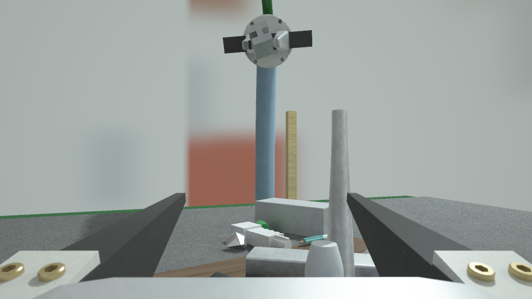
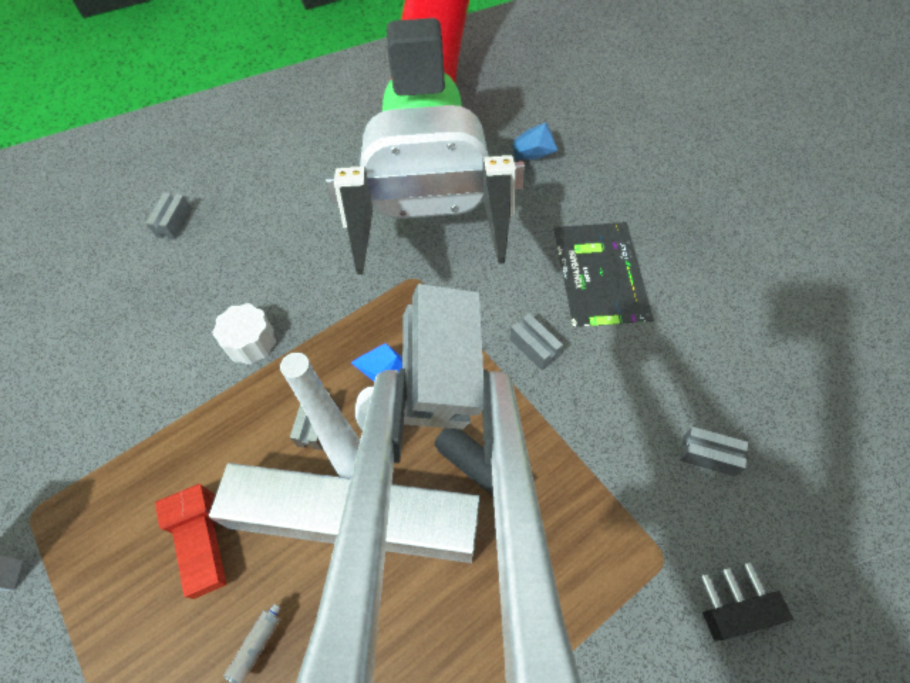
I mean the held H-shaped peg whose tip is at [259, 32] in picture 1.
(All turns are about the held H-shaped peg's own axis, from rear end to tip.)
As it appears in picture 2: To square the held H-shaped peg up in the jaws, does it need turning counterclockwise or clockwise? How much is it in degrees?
Counterclockwise, 16°
